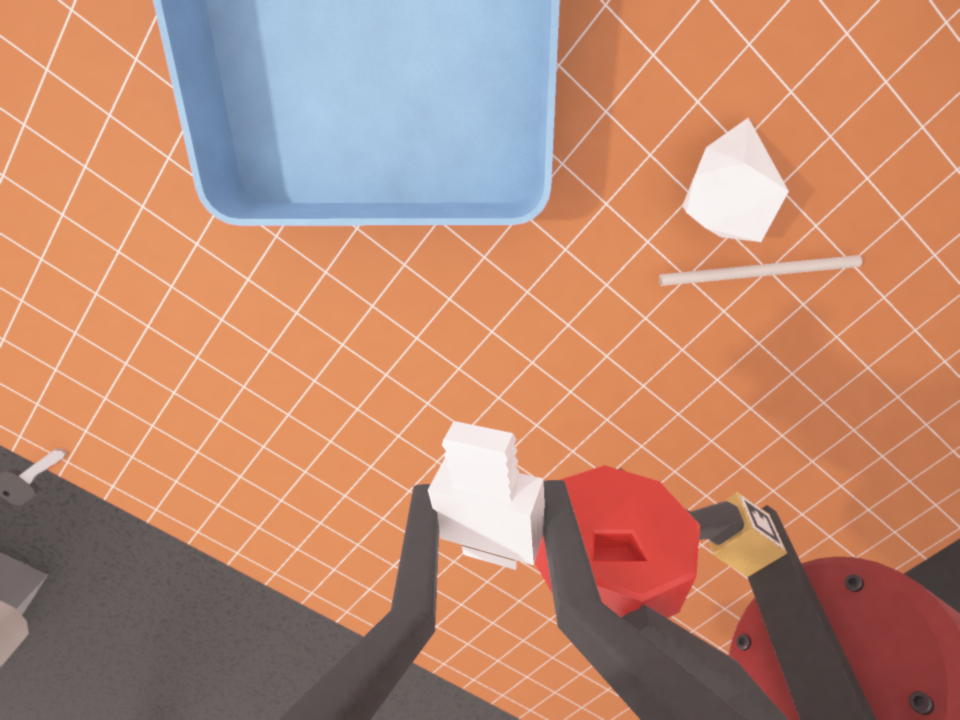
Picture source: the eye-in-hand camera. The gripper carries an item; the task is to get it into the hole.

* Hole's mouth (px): x=617, y=545
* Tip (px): x=495, y=548
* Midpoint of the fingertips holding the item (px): x=489, y=496
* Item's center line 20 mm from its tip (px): x=486, y=493
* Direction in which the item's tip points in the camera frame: [0.09, 0.76, 0.64]
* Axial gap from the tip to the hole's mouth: 3 mm
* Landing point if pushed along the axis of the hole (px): x=494, y=555

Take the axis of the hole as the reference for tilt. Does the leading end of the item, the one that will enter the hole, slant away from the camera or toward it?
away

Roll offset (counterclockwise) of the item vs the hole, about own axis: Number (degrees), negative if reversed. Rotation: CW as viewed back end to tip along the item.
-22.8

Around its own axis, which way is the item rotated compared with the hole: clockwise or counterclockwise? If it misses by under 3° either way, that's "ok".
Clockwise

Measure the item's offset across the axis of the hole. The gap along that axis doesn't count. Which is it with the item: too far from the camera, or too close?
Too close to the camera, 11 mm.

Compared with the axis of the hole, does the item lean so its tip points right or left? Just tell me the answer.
Right

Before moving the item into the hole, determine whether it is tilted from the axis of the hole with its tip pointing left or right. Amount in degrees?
Right, 7.1°
